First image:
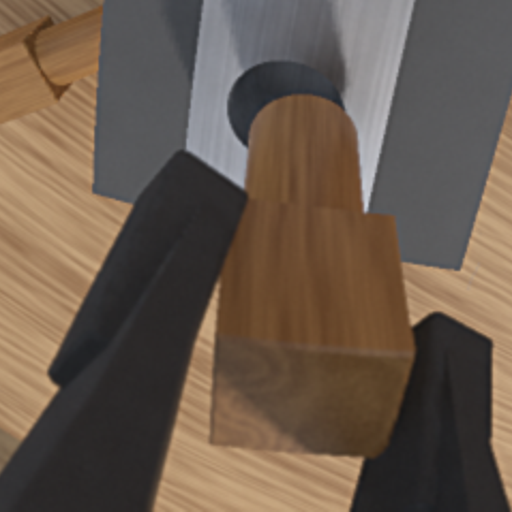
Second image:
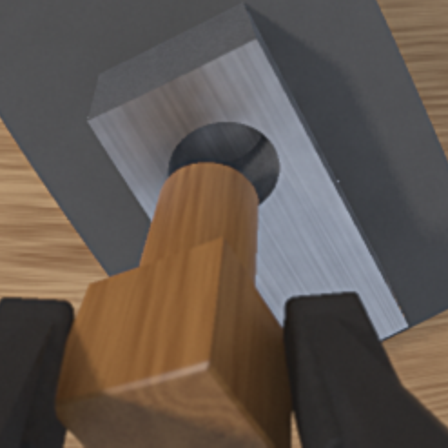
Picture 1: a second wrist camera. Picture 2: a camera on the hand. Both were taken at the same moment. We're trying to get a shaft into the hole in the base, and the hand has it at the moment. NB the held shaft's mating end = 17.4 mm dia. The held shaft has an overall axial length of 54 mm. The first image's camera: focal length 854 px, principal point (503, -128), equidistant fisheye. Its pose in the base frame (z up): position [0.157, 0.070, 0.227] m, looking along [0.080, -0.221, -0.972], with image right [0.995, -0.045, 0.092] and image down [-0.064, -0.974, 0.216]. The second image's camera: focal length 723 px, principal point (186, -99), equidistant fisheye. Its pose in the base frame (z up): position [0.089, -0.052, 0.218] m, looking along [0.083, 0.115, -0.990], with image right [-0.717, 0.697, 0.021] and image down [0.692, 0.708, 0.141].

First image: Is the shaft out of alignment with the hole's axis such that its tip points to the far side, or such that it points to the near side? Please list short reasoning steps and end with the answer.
Tip at (303, 137)
50 mm back along its center line: (305, 378)
If it were straight, that would be at (255, 355)
The difference has a component of 12.9 px to the far side
At about 5.77 px/mm, that's 12.9 / 5.77 = 2.2 mm
Its tail end leans asin(2.2 / 50) = 3° that way, so its tip points to the near side
=> near side
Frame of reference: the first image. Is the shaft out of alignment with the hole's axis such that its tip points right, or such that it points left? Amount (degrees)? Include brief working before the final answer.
Tip at (303, 137)
50 mm back along its center line: (305, 378)
If it were straight, that would be at (255, 355)
The difference has a component of 54.2 px right
At about 8.98 px/mm, that's 54.2 / 8.98 = 6.0 mm
Its tail end leans asin(6.0 / 50) = 7° that way, so its tip points left
=> left, 7°
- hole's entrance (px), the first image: (285, 114)
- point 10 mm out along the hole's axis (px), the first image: (277, 144)
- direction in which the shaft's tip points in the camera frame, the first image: [-0.19, -0.29, 0.94]
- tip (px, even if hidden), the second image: (208, 203)
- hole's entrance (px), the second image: (224, 171)
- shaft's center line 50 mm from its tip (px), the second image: (173, 417)
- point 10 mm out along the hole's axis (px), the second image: (228, 199)
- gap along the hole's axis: 7.1 mm
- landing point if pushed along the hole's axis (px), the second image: (206, 183)
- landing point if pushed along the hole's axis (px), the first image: (309, 116)
